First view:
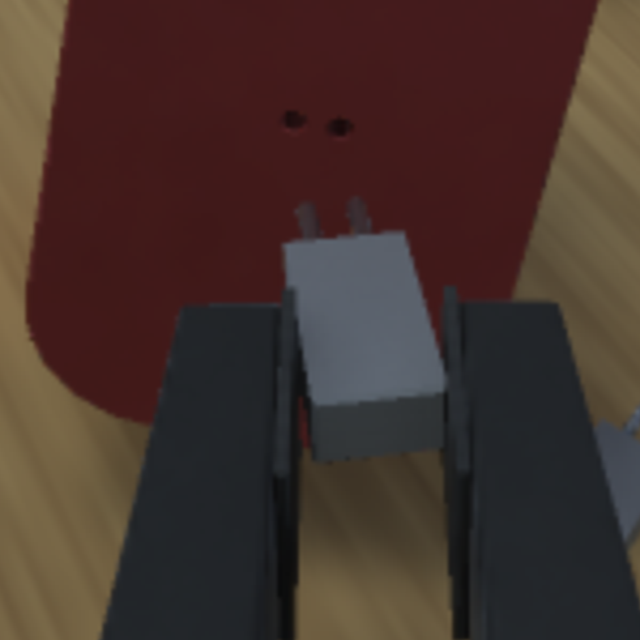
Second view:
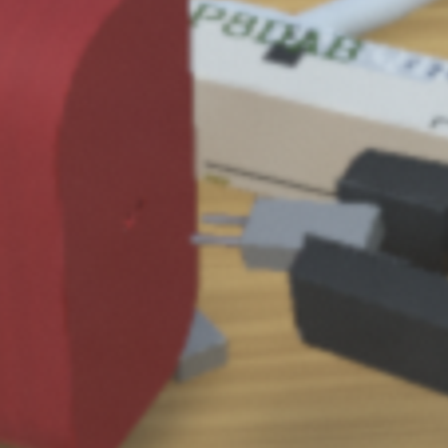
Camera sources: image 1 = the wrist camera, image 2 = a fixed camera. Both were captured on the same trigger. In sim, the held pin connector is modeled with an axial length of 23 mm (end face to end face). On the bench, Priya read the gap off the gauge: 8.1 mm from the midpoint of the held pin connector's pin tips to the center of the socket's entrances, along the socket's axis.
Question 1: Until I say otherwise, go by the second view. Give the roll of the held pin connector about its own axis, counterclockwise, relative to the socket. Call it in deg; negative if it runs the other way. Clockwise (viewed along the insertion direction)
12
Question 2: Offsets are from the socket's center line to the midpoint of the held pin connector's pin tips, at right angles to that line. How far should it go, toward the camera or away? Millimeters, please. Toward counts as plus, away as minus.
+1 mm
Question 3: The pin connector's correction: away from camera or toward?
Toward the camera.
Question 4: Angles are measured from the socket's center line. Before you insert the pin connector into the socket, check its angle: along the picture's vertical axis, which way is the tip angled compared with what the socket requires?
Down
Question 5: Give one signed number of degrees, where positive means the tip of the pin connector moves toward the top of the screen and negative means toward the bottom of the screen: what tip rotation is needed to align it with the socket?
10
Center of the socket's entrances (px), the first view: (317, 125)
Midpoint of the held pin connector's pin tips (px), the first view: (331, 207)
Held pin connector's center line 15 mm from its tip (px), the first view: (361, 341)
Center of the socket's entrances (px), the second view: (135, 213)
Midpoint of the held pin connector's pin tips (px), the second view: (199, 228)
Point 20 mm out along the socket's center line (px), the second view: (281, 252)
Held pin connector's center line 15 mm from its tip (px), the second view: (312, 237)
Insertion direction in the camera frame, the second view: [-0.93, -0.26, 0.25]
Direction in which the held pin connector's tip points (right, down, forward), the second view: [-0.96, -0.09, 0.26]
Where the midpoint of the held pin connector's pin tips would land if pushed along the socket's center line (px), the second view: (139, 213)
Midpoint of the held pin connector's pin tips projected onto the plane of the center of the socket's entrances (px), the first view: (331, 136)
